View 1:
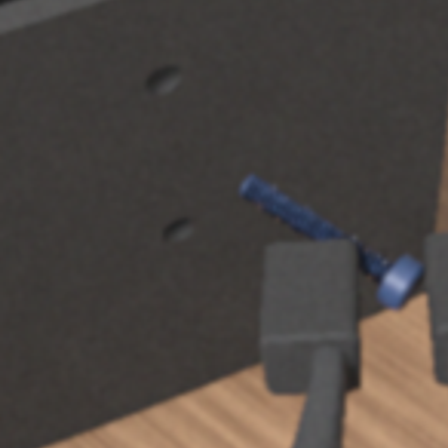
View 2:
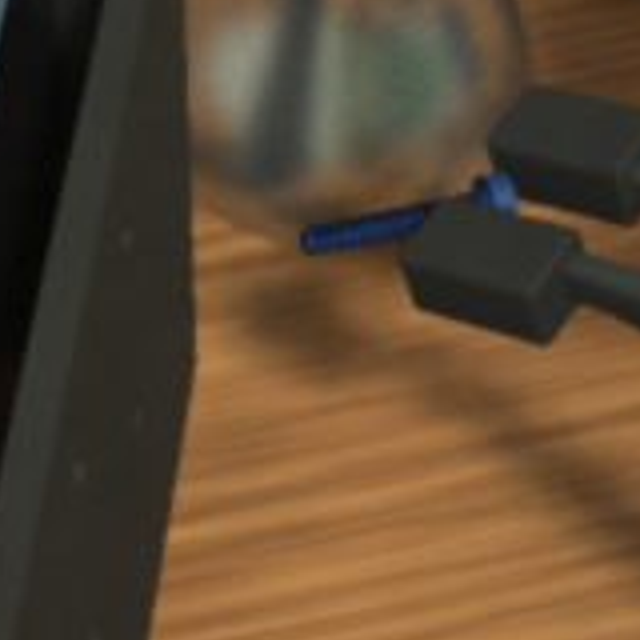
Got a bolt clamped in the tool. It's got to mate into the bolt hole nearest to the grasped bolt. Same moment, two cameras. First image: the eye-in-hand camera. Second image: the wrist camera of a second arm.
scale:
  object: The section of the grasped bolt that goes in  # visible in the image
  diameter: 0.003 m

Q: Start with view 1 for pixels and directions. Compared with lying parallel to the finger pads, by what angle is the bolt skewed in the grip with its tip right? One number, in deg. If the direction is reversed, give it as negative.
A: -52
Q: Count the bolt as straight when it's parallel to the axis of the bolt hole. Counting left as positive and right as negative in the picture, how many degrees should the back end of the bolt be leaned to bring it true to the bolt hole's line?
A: 24°
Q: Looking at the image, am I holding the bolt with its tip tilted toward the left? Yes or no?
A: Yes
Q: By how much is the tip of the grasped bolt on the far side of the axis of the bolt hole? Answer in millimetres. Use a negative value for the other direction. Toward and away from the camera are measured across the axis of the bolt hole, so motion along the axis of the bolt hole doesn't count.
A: 2
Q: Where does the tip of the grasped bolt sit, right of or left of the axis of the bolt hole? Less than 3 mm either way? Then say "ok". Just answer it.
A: ok
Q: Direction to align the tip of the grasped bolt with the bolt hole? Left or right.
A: left
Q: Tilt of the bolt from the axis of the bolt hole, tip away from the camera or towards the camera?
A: towards
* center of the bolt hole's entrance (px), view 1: (163, 80)
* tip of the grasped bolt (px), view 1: (247, 185)
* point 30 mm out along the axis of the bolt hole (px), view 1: (279, 273)
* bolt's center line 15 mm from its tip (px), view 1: (362, 259)
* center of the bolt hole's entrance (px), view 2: (126, 236)
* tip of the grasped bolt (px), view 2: (304, 242)
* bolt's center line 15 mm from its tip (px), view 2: (447, 211)
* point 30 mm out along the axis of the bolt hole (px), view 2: (439, 263)
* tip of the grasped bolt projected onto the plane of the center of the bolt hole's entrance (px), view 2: (131, 228)
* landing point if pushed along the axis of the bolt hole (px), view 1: (184, 83)
